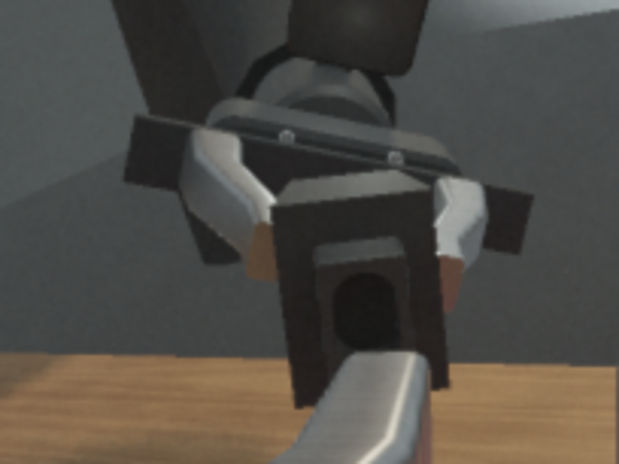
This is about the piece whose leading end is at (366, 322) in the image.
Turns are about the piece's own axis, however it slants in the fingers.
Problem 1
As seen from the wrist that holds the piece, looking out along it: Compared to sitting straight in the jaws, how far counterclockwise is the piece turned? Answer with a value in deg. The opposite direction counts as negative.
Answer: -18.0
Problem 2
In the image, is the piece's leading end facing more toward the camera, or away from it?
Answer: toward
